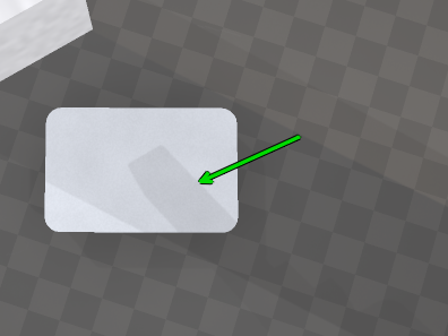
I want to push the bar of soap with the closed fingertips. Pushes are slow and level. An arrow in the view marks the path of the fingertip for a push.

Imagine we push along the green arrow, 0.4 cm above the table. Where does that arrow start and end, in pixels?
From (298, 137) to (201, 181)

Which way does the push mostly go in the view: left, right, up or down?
left

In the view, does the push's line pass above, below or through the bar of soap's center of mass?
Below it

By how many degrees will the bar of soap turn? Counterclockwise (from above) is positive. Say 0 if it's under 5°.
-8
